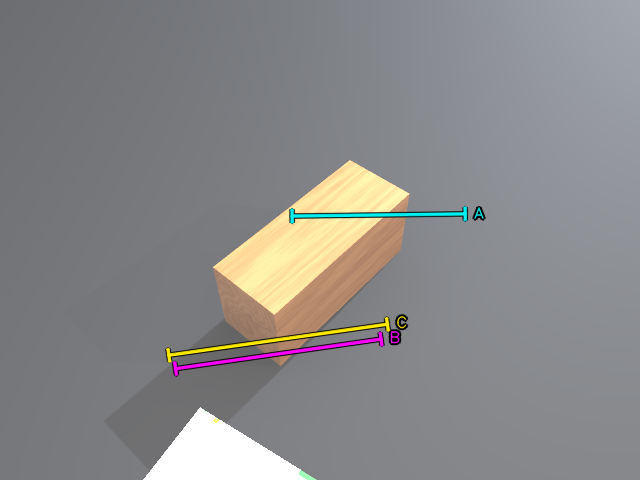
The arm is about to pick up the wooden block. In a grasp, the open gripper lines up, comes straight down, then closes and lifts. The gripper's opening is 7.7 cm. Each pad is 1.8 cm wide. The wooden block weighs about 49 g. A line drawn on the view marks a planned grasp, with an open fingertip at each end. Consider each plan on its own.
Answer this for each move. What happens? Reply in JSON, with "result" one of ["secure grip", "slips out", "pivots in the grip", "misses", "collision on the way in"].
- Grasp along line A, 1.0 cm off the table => {"result": "slips out"}
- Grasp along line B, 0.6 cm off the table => {"result": "slips out"}
